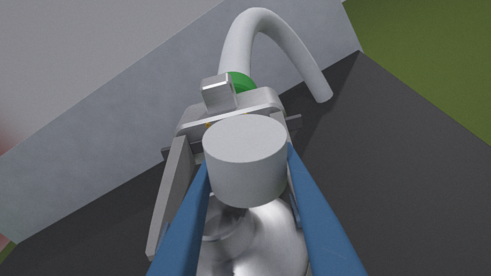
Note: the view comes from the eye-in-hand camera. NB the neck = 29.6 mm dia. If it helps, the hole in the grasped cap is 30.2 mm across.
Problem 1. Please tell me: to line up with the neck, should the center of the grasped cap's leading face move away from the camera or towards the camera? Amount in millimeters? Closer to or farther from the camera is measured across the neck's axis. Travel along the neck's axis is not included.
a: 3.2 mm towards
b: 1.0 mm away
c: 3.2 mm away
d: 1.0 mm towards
a
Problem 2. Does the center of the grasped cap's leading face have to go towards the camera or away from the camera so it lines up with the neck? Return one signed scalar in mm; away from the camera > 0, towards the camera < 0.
-3.2
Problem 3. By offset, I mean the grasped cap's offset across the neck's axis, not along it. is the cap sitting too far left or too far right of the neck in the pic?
too far right
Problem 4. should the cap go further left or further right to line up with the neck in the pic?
further left
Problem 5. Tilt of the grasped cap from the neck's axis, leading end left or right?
Left
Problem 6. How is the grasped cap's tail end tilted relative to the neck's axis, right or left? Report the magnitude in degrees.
9° right
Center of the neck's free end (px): [215, 213]
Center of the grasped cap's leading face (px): [248, 179]
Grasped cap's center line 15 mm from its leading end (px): [246, 153]
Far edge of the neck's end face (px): [210, 193]
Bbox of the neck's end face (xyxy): [185, 190, 246, 240]
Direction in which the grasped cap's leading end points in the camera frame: [0.08, 0.83, 0.55]
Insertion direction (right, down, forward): [0.23, 0.81, 0.53]
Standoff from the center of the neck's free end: 8.6 mm
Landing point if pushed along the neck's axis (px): [253, 192]
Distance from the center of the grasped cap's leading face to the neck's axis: 19.6 mm
